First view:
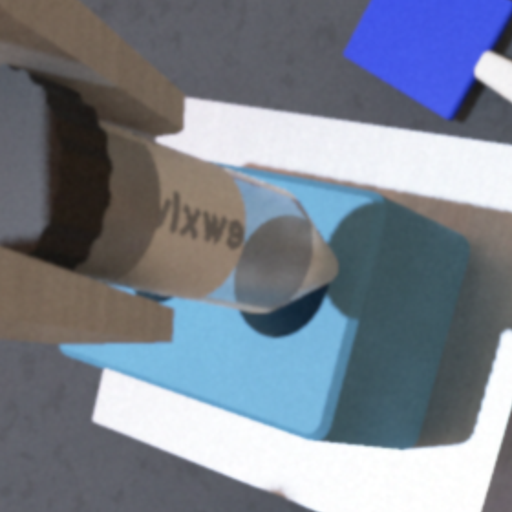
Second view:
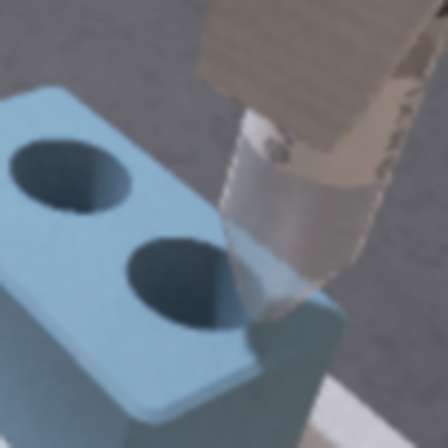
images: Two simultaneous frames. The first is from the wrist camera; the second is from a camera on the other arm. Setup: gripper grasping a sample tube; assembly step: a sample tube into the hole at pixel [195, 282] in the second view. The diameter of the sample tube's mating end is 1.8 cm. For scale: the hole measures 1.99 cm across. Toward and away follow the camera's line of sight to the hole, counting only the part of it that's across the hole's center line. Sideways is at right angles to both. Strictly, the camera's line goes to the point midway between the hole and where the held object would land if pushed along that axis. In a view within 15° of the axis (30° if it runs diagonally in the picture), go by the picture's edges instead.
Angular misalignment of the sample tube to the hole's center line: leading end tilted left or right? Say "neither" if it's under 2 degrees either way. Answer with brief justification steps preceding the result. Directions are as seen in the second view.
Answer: Leading end at (260, 311)
20 mm back along its center line: (296, 204)
If it were straight, that would be at (297, 200)
The difference has a component of 0.1 px left
At about 8.27 px/mm, that's 0.1 / 8.27 = 0.0 mm
Its rear end leans asin(0.0 / 20) = 0° that way
Final answer: neither
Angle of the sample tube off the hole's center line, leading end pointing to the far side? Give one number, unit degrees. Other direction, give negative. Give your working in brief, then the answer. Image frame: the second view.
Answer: If it were straight, the sample tube would be seen about 50° from end-on
It's seen about 47° from end-on
Its rear end leans 50 - 47 = 3° to the near side, so its leading end points to the far side
Final answer: 3
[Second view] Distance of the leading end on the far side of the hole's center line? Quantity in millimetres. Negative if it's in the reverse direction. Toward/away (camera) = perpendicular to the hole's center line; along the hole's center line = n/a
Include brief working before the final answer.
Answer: The second view: leading end at (260, 311), hole at (195, 282)
The first view: leading end at (326, 268), hole at (280, 276)
Let g be the gap along the axis, d the offset away from the second view's camera, and s the offset to the right in the second view
s ≈ 9.5 mm
In the second view it looks -1.2 mm out along the axis: 0.77 g + 0.64 d - 0.02 s = -1.2
In the first view it looks -3.4 mm across the axis (down is positive): -0.81 d - 0.58 s = -3.4
Solving: g = 0.9 mm, d = -2.6 mm
Final answer: -2.6
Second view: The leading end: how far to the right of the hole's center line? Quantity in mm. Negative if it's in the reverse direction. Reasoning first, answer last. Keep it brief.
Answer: Leading end at (260, 311), hole at (195, 282)
Gap along the axis ≈ 0.9 mm
Pushed straight in, it lands at (258, 316)
Its miss has a component of 70.9 px right
Scale that way ≈ 7.49 px/mm
Offset = 70.9 / 7.49 = 9.5 mm
Final answer: 9.5
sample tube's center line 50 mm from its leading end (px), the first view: (81, 199)
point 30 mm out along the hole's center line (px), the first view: (147, 234)
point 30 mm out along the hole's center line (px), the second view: (244, 111)
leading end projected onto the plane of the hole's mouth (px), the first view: (329, 269)
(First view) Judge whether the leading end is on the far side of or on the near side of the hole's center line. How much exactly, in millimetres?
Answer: near side, 9.1 mm
